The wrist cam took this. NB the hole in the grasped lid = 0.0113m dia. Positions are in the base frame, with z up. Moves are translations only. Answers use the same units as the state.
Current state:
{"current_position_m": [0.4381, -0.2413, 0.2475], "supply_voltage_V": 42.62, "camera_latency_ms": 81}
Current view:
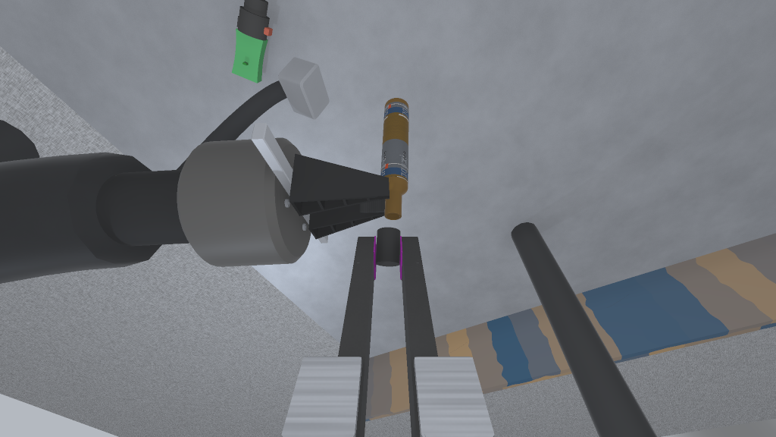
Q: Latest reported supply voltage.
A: 42.62 V
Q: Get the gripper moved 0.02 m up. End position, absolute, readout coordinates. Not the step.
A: [0.4381, -0.2413, 0.2675]
